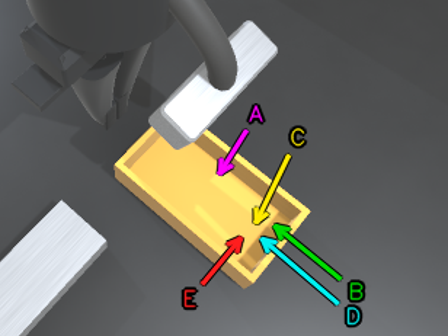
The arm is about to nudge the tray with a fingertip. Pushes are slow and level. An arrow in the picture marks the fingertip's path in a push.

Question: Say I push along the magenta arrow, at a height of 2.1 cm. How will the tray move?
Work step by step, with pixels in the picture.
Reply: The push goes from (245, 131) to (220, 172).
In the picture, it goes mostly down.
The center of mass is at (207, 195). Projected to the push's height, it's at (209, 189).
The push's line passes through the center of mass.
Pushing down, through the center of mass, slides it with almost no turn.
Answer: It slides along with almost no turn.
